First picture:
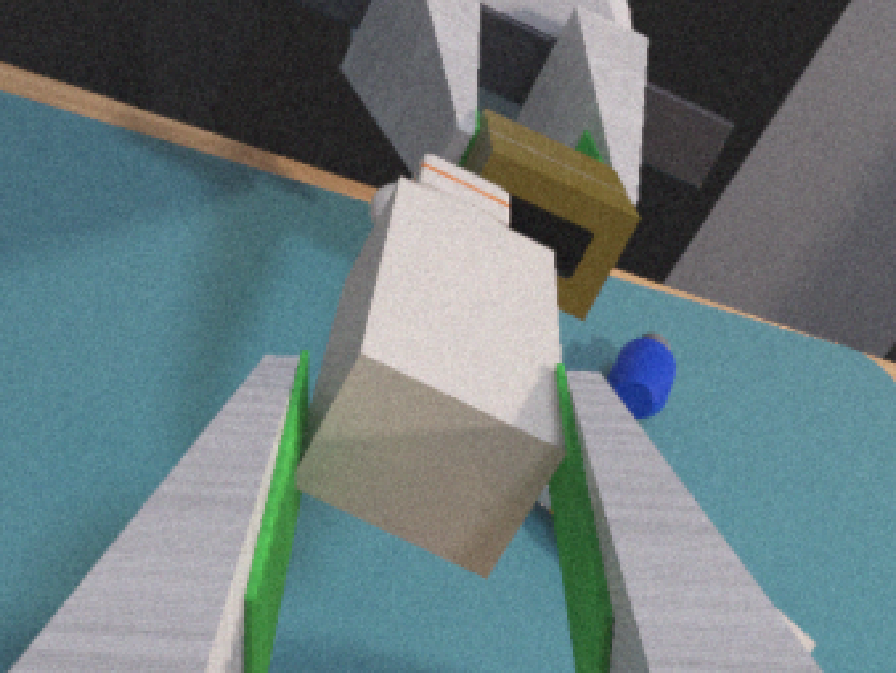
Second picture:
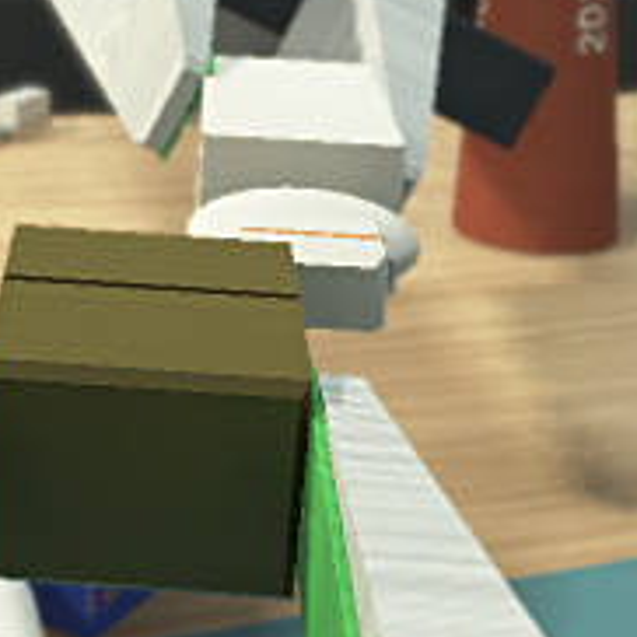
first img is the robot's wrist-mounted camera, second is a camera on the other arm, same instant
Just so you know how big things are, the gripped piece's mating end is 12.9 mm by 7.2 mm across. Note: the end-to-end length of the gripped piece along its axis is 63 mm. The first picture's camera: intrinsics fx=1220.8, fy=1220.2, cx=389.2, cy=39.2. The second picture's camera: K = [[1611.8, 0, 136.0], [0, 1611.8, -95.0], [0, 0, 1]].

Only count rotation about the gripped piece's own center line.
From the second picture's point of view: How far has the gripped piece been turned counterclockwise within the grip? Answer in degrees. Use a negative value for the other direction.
24.0
